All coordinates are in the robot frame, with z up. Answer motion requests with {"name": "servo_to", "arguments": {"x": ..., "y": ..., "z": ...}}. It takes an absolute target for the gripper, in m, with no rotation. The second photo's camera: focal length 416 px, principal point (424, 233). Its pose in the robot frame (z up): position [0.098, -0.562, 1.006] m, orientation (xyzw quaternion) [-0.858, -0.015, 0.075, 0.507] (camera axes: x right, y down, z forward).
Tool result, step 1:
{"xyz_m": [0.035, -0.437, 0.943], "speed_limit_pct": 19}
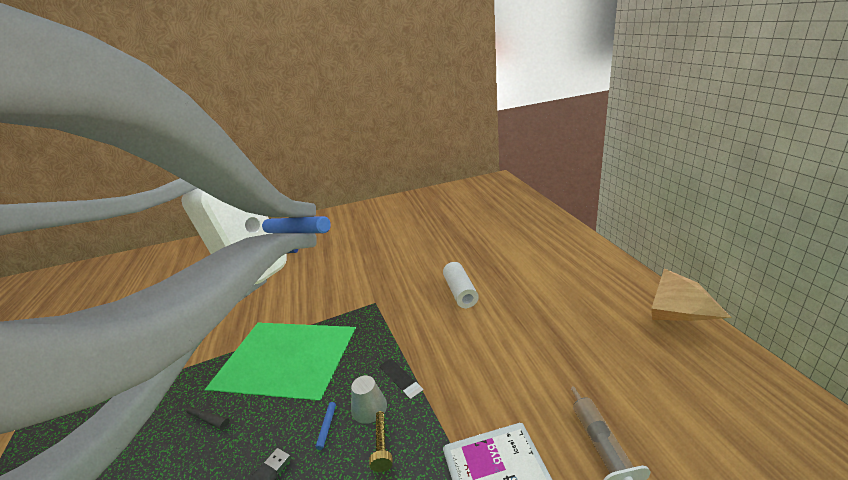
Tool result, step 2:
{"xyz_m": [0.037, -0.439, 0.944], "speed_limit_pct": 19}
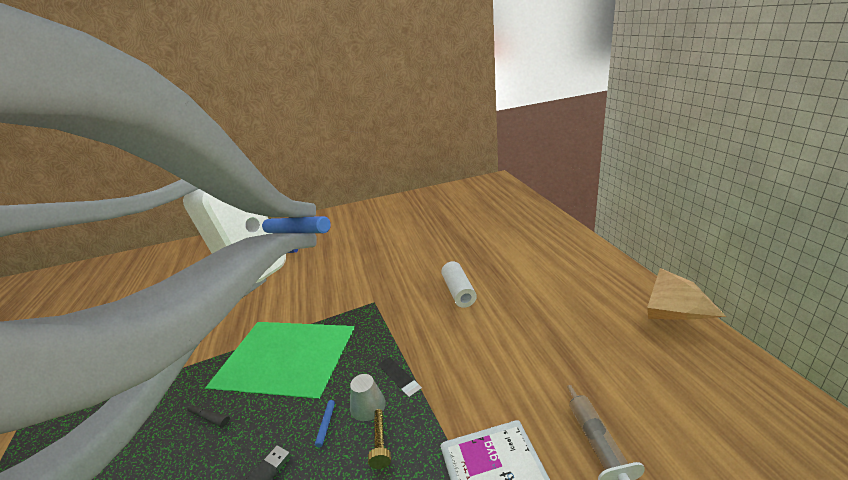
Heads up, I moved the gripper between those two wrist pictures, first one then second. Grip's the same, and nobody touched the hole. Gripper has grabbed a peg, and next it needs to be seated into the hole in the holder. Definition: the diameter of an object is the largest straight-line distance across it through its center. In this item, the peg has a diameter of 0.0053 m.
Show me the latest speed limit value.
19%
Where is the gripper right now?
[0.037, -0.439, 0.944]
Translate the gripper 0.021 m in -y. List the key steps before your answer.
Now at [0.037, -0.439, 0.944]
Move by [0.000, -0.021, 0.000]
x: 0.037 + 0.000 = 0.037
y: -0.439 - 0.021 = -0.460
z: 0.944 + 0.000 = 0.944
Answer: {"name": "servo_to", "arguments": {"x": 0.037, "y": -0.460, "z": 0.944}}
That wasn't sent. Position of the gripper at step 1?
[0.035, -0.437, 0.943]
